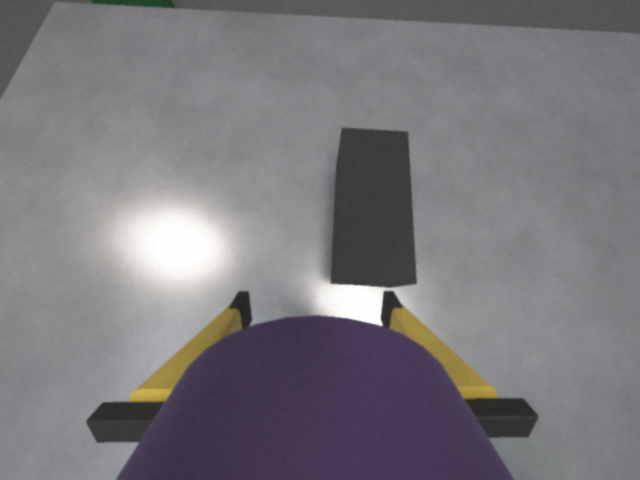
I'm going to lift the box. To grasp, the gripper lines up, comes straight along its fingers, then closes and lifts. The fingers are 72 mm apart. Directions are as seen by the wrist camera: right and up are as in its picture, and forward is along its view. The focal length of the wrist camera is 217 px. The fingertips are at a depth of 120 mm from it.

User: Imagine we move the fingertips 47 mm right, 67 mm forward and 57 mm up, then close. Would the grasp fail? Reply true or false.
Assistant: false

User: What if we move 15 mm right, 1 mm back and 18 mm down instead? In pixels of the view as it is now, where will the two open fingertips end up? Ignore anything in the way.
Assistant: [278, 339] and [409, 338]

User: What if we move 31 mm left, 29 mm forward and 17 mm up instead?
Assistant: [219, 267] and [324, 267]

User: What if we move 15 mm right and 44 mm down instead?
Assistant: [277, 386] and [407, 385]

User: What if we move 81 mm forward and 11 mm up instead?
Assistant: [278, 266] and [356, 266]

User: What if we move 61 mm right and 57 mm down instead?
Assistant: [361, 409] and [490, 408]

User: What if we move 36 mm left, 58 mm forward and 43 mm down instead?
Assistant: [229, 336] and [317, 335]

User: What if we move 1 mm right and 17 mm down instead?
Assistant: [252, 337] and [382, 336]

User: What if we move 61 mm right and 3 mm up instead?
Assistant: [362, 300] and [491, 300]
